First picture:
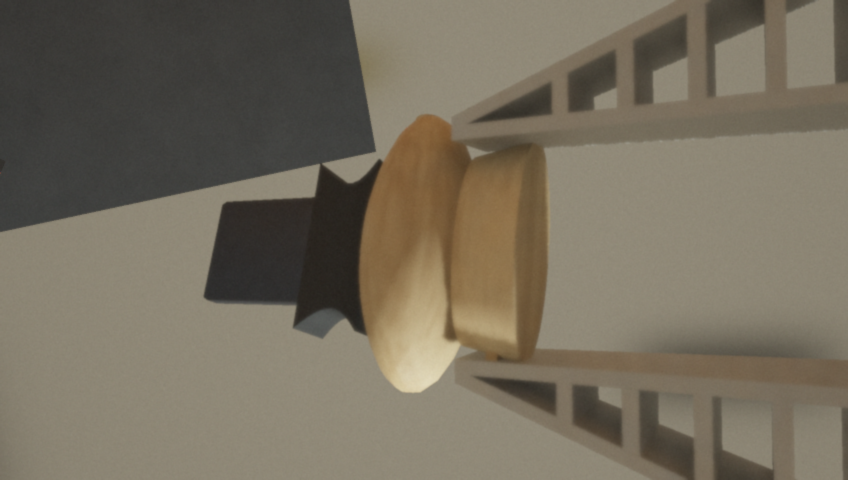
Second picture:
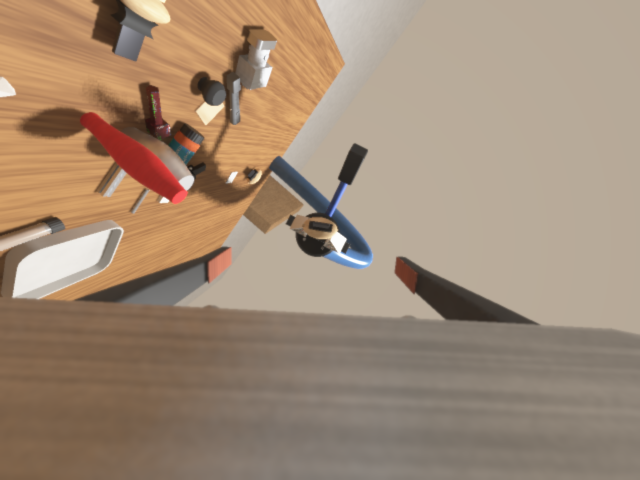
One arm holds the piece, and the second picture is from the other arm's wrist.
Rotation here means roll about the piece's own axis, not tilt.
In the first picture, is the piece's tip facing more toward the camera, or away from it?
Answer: Away
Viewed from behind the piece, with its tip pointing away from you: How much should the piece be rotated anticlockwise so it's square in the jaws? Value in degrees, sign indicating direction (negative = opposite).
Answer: +17
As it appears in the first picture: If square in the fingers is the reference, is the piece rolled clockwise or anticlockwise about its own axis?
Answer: Clockwise
